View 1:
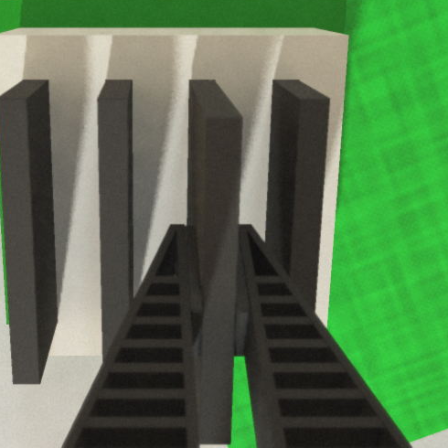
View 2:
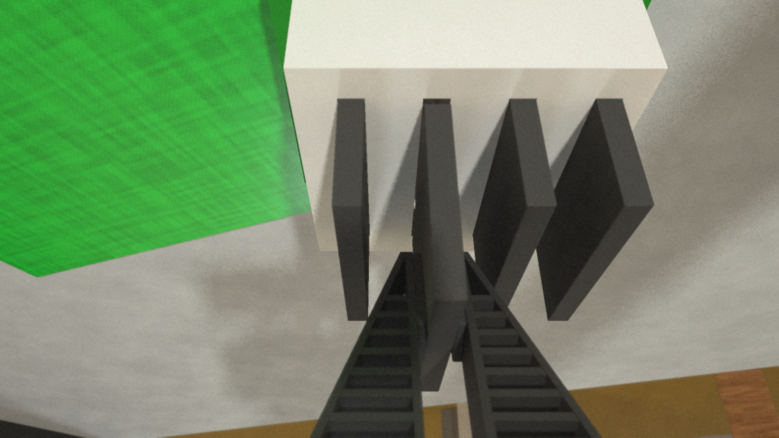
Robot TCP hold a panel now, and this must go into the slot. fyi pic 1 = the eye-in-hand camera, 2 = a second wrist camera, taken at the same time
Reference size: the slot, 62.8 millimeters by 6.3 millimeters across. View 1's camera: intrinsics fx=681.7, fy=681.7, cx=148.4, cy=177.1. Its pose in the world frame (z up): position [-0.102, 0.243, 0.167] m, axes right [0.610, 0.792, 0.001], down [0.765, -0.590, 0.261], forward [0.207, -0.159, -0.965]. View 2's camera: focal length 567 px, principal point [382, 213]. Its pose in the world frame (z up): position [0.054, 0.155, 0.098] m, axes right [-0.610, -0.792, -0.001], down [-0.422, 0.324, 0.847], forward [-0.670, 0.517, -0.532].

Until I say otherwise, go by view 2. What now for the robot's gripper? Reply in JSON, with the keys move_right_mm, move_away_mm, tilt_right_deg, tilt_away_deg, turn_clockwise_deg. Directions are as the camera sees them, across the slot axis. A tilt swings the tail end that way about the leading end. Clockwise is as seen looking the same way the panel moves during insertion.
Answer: {"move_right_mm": -0.1, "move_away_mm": 0.0, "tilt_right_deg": 0, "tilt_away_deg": 0, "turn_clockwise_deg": 0}
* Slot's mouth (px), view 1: [199, 207]
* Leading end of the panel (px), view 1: [199, 209]
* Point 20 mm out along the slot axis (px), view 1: [206, 235]
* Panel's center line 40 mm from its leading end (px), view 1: [215, 274]
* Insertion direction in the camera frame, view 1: [0.00, -0.26, 0.97]
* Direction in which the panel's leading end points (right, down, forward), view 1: [0.00, -0.26, 0.97]
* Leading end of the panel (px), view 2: [428, 183]
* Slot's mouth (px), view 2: [427, 179]
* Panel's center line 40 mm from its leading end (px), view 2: [435, 322]
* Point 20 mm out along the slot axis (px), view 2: [430, 242]
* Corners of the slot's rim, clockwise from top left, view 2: [423, 98], [451, 98], [431, 236], [411, 236]
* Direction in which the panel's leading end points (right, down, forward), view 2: [0.00, -0.85, 0.53]
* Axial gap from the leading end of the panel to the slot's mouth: 1 mm
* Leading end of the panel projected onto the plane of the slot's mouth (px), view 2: [428, 179]
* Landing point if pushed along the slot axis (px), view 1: [199, 207]
